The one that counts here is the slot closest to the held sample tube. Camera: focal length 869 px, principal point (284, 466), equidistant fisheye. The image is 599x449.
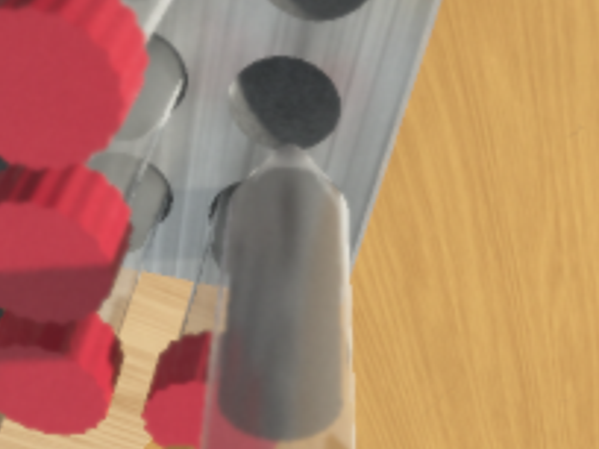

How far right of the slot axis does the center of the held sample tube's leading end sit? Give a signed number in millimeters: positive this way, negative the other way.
2.6
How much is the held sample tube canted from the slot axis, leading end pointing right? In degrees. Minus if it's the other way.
-6
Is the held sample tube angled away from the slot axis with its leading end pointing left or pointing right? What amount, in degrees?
Left, 6°
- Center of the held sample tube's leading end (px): (290, 155)
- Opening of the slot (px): (284, 105)
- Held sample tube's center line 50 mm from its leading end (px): (278, 428)
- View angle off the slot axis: 31°
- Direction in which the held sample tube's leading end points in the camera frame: [0.03, -0.81, 0.58]
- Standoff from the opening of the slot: 14.7 mm
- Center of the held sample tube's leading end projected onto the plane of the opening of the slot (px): (301, 105)
